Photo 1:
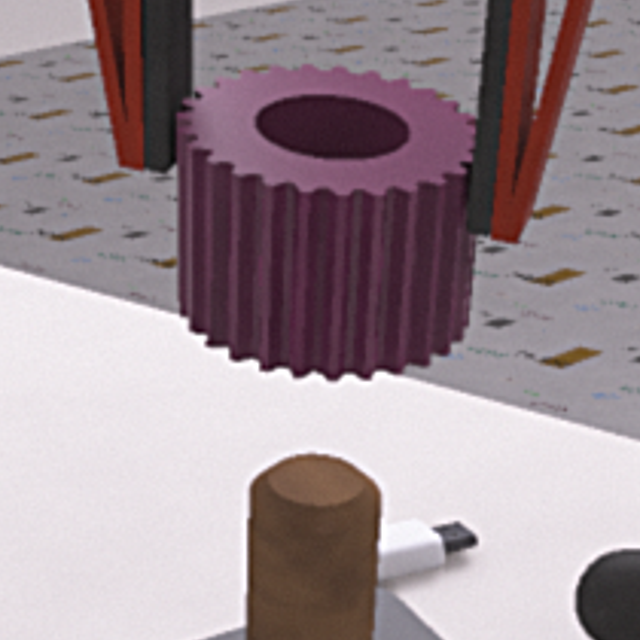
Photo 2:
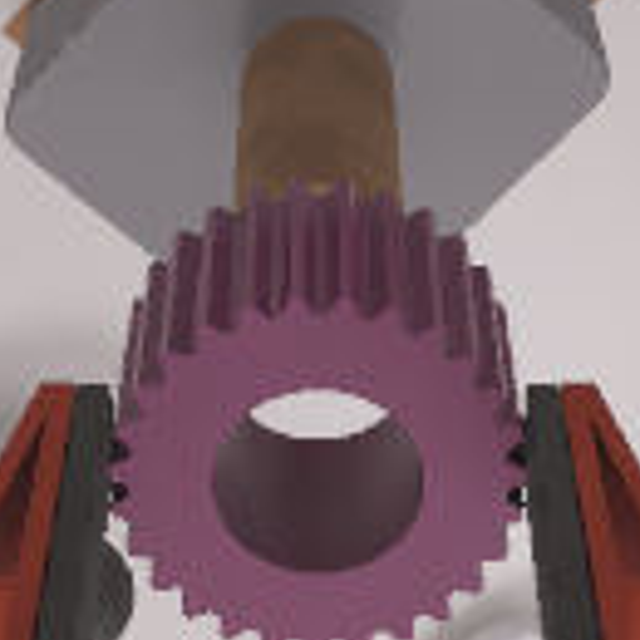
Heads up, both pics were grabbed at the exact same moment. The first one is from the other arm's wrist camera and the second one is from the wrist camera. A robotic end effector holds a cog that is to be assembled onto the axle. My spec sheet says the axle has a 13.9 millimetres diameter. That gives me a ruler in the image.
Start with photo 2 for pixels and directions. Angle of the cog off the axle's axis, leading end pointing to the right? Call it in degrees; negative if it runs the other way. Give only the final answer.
0
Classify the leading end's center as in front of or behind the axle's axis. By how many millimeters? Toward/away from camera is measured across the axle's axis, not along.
in front, 0.1 mm
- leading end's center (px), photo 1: (324, 308)
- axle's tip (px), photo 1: (316, 478)
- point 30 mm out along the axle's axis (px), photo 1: (328, 208)
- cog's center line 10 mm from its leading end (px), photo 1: (328, 212)
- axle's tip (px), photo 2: (318, 240)
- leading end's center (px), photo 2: (318, 354)
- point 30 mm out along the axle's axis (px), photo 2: (319, 425)
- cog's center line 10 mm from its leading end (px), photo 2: (318, 421)
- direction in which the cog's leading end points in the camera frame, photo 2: [0.00, -0.50, 0.87]
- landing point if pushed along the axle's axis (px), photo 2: (317, 238)
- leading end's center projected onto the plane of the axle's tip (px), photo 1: (316, 479)
